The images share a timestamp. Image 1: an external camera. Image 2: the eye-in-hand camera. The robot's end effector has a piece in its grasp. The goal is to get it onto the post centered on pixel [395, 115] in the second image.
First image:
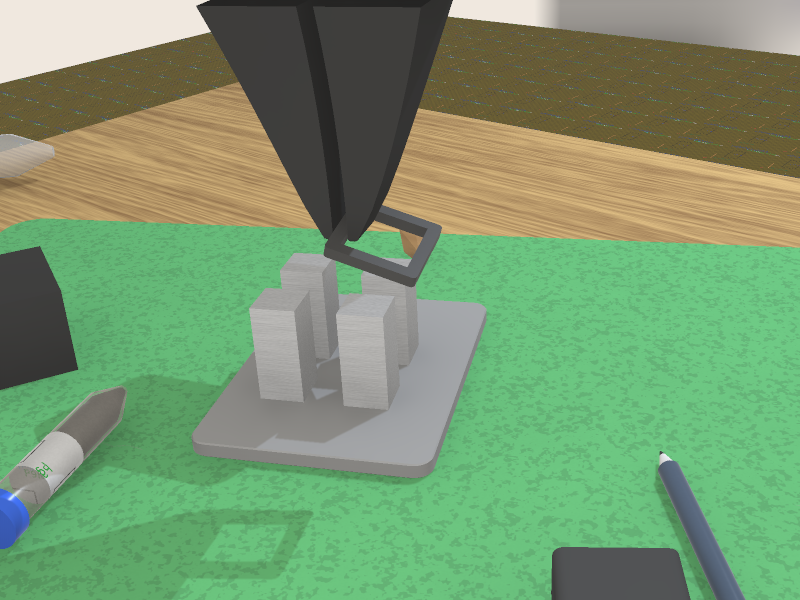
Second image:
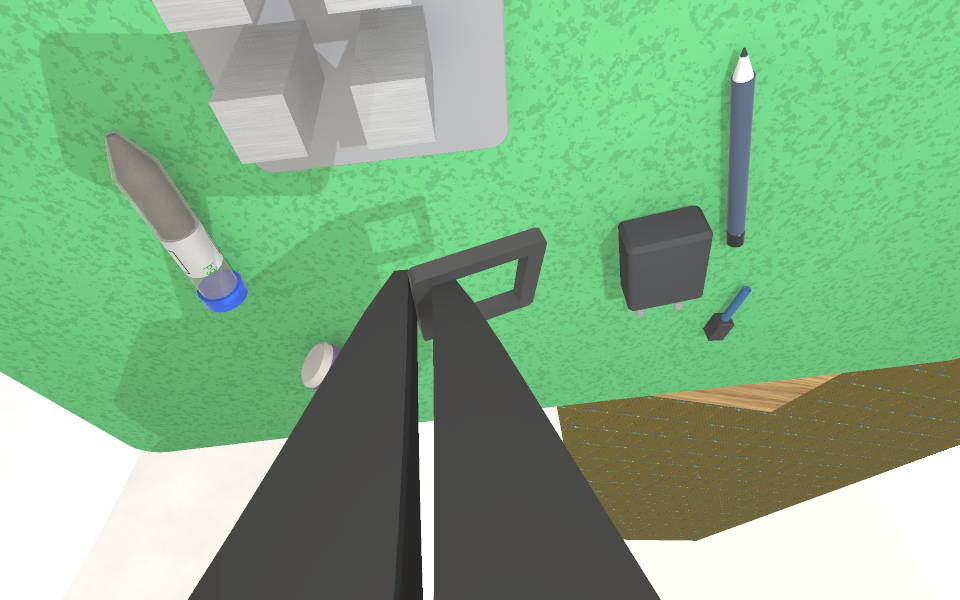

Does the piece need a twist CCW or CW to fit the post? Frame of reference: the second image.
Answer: It needs a 3° twist CCW.

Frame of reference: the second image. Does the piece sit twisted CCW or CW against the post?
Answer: It sits twisted 3° CW.

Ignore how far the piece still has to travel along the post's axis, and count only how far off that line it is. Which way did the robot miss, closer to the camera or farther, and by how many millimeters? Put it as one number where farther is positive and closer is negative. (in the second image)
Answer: +23 mm

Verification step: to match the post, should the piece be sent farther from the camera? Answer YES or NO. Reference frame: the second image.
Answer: NO

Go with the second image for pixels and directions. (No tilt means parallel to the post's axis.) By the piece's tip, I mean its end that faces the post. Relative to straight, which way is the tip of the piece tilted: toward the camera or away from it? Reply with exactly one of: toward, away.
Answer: toward

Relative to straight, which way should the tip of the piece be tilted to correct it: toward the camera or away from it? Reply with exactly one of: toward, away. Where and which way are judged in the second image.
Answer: away

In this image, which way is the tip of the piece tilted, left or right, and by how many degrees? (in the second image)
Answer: Left, 18 degrees

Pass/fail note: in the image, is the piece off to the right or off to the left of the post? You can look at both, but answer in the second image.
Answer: Off to the right

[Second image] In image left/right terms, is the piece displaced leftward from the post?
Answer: No

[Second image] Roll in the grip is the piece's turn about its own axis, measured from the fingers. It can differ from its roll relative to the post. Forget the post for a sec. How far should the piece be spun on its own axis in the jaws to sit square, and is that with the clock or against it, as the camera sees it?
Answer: 2 degrees against the clock

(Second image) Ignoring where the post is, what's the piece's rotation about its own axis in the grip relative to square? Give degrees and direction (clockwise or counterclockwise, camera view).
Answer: 2° clockwise
